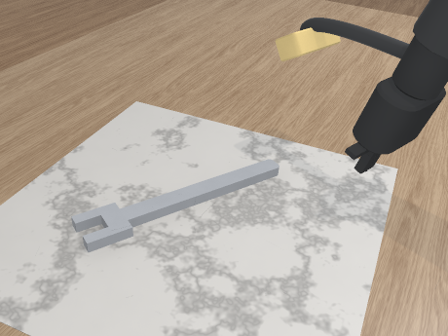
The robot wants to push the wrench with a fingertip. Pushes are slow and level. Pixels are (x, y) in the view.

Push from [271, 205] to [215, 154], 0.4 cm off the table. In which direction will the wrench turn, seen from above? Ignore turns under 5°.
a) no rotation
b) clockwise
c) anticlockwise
c
